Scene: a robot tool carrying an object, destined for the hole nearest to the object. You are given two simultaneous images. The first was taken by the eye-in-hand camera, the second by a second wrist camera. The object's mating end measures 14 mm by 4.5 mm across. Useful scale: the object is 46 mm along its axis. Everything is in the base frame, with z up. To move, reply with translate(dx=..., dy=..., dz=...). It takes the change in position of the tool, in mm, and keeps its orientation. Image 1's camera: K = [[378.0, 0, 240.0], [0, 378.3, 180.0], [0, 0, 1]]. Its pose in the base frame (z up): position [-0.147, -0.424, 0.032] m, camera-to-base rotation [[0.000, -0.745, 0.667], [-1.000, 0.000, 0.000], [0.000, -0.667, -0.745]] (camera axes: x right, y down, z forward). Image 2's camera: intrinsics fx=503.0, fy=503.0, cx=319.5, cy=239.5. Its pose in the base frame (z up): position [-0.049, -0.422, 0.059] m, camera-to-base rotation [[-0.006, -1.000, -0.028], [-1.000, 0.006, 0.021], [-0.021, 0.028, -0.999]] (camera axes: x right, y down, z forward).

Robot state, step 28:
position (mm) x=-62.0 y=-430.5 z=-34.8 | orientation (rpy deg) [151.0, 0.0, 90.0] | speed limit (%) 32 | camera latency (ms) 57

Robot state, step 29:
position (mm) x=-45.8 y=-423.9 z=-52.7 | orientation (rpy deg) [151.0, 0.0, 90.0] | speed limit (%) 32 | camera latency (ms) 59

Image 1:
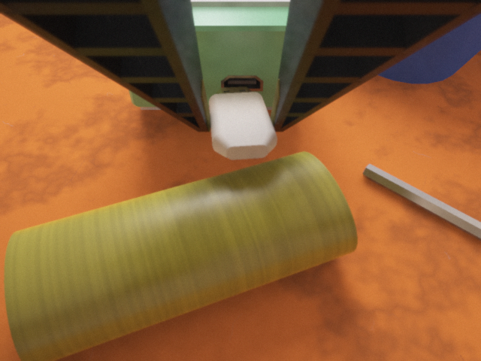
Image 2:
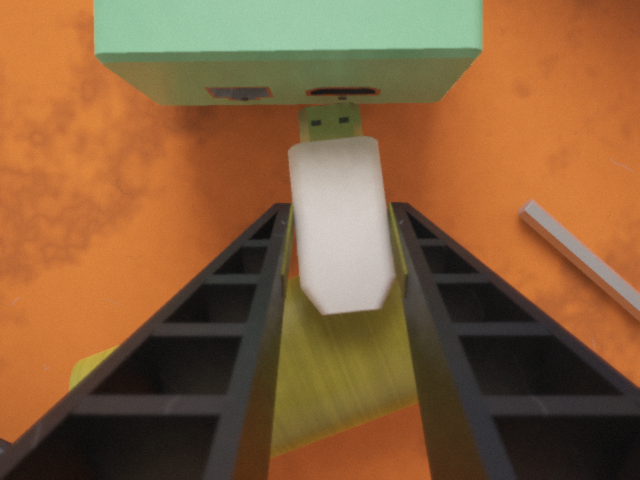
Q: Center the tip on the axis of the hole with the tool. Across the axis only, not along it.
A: translate(dx=0.0, dy=-3.3, dz=2.0)

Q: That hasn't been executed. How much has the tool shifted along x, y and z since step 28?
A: x=16.2 y=6.6 z=-17.9
